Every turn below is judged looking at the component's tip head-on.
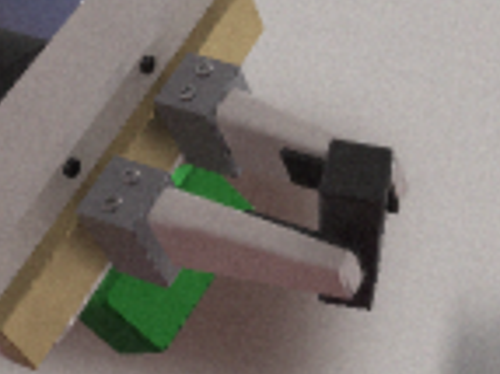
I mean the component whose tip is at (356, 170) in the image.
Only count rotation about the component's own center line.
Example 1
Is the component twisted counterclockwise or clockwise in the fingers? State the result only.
Counterclockwise
